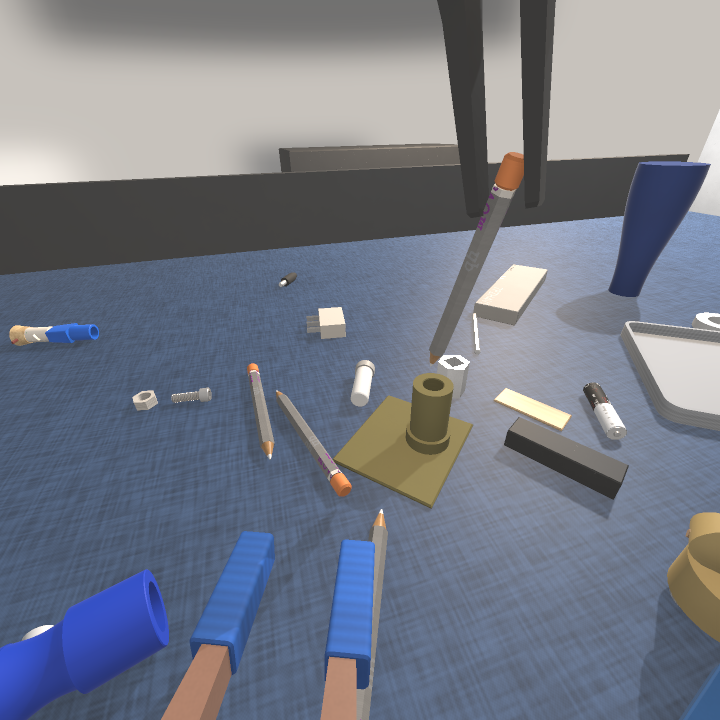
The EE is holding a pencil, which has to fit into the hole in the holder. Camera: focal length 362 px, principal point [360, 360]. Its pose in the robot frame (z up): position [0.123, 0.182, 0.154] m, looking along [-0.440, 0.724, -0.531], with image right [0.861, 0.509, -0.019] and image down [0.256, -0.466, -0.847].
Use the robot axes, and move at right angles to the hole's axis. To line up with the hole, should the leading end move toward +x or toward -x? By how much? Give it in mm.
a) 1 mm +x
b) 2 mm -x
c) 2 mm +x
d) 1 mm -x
c
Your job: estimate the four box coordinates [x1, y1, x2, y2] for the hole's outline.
[422, 378, 443, 390]
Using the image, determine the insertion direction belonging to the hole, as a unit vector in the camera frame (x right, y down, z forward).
[0.02, 0.85, 0.53]
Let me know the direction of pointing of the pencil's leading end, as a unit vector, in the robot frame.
[-0.26, 0.11, -0.96]
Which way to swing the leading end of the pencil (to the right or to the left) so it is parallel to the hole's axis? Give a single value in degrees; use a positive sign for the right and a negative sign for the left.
12
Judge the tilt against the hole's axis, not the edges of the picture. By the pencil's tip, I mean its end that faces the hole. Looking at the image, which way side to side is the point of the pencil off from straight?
Left
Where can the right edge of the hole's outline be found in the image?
[443, 385]
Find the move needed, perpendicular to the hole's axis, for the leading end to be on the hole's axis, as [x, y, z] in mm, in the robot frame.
[2.1, 1.0, 0.0]
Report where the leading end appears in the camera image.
[430, 365]
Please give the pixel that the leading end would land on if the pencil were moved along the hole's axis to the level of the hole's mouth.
[428, 384]
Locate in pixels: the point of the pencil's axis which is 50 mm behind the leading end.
[465, 283]
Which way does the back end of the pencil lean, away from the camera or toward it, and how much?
Toward the camera, 11 degrees.
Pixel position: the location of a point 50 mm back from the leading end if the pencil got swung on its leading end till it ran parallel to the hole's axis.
[440, 269]
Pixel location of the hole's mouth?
[433, 384]
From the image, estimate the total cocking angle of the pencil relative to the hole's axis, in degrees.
16°
